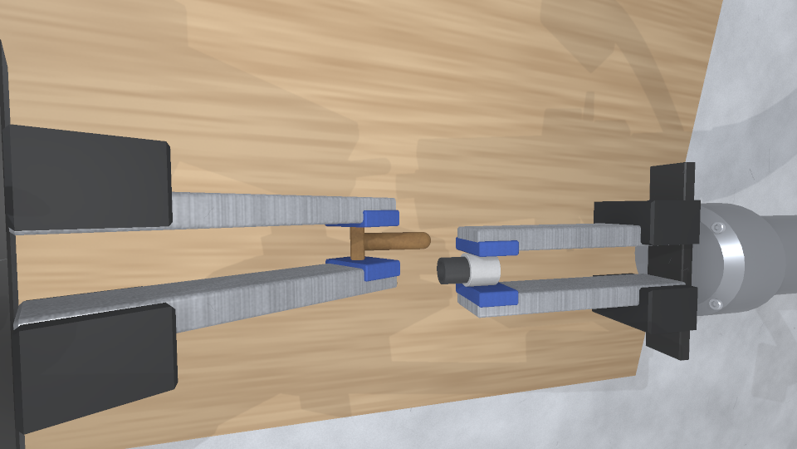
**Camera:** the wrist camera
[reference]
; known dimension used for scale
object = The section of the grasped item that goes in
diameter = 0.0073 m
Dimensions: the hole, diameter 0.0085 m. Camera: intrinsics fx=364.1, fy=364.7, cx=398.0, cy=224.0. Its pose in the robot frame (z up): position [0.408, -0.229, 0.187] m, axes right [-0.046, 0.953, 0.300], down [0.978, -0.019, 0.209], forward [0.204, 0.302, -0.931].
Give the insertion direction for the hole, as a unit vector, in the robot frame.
[-0.02, 1.00, 0.09]

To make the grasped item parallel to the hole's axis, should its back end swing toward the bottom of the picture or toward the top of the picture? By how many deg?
Down, 0.5 degrees

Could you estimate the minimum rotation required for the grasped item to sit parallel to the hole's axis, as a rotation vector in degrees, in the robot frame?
[-4, 0, -1]

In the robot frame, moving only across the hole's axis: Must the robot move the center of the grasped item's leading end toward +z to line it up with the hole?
Yes

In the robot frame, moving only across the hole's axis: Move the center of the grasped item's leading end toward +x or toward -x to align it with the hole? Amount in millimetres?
+x, 12.9 mm

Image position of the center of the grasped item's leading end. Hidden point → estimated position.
(430, 240)

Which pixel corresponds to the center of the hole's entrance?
(440, 270)

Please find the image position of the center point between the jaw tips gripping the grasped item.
(377, 241)

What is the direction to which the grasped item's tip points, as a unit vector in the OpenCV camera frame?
[0.99, -0.02, 0.14]

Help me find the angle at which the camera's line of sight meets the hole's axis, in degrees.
71.6 degrees

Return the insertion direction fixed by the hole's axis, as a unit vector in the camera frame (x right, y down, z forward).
[0.98, -0.02, 0.21]

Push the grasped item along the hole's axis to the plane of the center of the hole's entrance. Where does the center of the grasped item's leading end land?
(440, 239)

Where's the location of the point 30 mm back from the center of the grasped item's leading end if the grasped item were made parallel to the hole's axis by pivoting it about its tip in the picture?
(359, 242)

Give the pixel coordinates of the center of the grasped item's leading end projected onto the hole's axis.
(431, 271)
